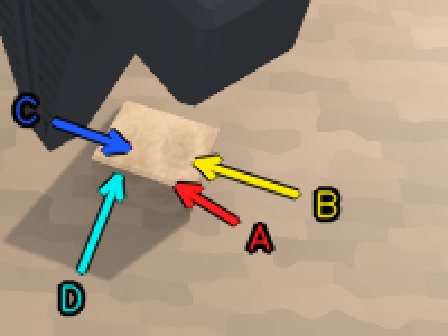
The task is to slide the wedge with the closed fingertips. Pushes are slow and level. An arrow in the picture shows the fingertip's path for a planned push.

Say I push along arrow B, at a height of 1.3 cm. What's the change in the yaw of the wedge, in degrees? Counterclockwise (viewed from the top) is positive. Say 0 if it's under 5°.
0
